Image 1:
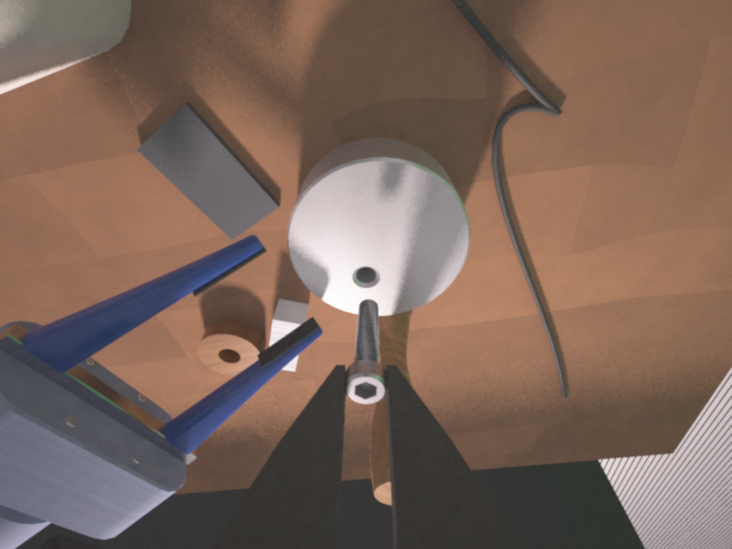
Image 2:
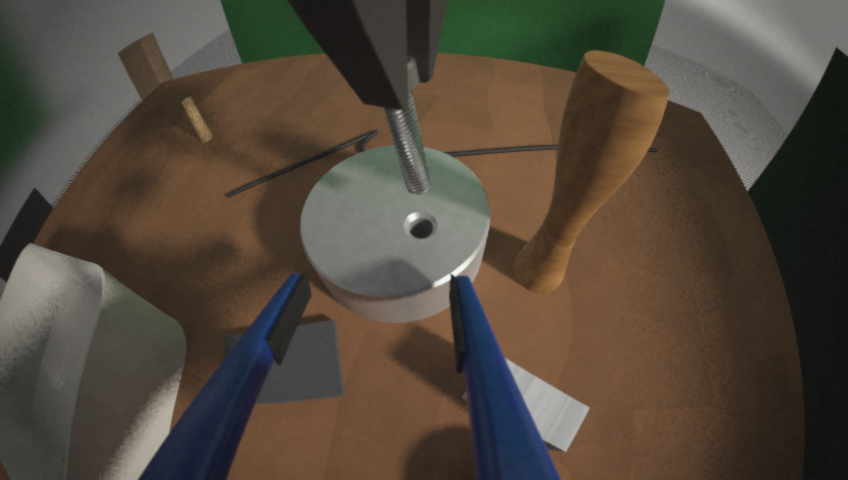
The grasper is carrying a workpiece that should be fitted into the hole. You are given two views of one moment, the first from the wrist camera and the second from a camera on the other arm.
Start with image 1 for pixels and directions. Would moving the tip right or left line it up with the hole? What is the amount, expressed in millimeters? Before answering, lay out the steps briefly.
Tip at (368, 306), hole at (366, 277)
Gap along the axis ≈ 24.2 mm
Pushed straight in, it lands at (368, 277)
Its miss has a component of 2.1 px right
Scale that way ≈ 1.84 px/mm
Offset = 2.1 / 1.84 = 1.1 mm
Answer: left, 1.1 mm

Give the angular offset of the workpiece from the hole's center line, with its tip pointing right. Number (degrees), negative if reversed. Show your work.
Tip at (368, 306)
50 mm back along its center line: (365, 385)
If it were straight, that would be at (369, 396)
The difference has a component of 3.4 px left
At about 2.73 px/mm, that's 3.4 / 2.73 = 1.2 mm
Its tail end leans asin(1.2 / 50) = 1° that way, so its tip points right
Answer: 1

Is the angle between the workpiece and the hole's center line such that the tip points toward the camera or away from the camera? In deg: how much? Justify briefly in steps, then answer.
Tip at (368, 306)
50 mm back along its center line: (365, 385)
If it were straight, that would be at (369, 396)
The difference has a component of 10.3 px toward the camera
At about 1.67 px/mm, that's 10.3 / 1.67 = 6.2 mm
Its tail end leans asin(6.2 / 50) = 7° that way, so its tip points away from the camera
Answer: away, 7°
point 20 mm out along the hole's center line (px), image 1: (366, 301)
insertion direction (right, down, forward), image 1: [0.00, -0.59, 0.81]
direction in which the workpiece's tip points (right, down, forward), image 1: [0.03, -0.49, 0.87]
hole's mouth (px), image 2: (420, 225)
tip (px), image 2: (418, 186)
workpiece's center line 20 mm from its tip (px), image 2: (409, 147)
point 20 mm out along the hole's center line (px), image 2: (418, 195)
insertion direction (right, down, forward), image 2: [0.03, 0.56, 0.83]
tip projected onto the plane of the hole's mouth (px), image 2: (421, 223)
